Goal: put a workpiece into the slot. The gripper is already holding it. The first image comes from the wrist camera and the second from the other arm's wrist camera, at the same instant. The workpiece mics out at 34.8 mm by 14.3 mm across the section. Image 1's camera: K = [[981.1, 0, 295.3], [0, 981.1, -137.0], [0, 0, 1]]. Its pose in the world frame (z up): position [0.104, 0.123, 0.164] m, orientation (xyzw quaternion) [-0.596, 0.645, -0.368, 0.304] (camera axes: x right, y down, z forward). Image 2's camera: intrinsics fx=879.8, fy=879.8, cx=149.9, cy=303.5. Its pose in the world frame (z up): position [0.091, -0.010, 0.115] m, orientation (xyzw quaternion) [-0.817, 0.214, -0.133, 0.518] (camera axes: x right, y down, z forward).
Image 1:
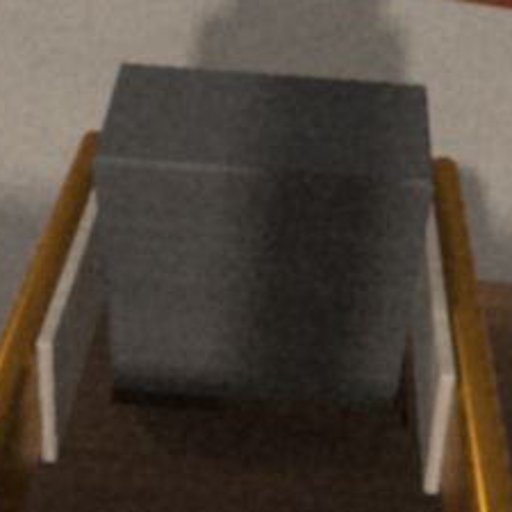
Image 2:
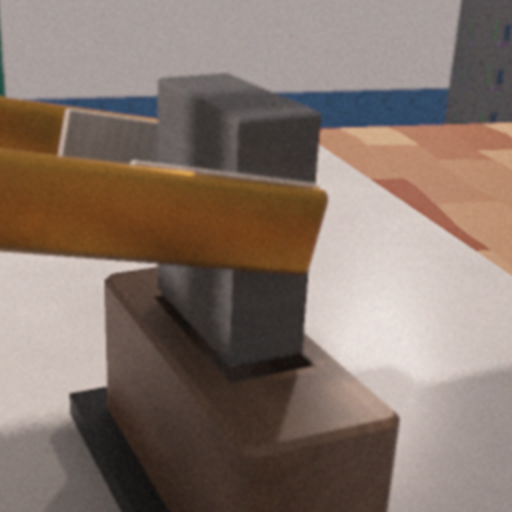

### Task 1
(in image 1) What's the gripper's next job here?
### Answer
It's lined up and straight, so slide it straight in.
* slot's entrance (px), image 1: (263, 350)
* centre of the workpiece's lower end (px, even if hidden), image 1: (258, 347)
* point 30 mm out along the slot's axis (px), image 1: (271, 203)
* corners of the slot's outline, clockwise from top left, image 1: (135, 282), (402, 303), (407, 427), (109, 403)
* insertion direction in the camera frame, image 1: [-0.05, 0.84, 0.54]
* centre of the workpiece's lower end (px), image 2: (224, 320)
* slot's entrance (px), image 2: (228, 328)
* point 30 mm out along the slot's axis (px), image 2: (234, 176)
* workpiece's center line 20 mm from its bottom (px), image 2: (228, 221)
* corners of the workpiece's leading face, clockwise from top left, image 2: (160, 290), (220, 281), (298, 354), (230, 366)
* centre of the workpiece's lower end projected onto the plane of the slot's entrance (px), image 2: (224, 327)
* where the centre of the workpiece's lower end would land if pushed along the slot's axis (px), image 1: (257, 354)
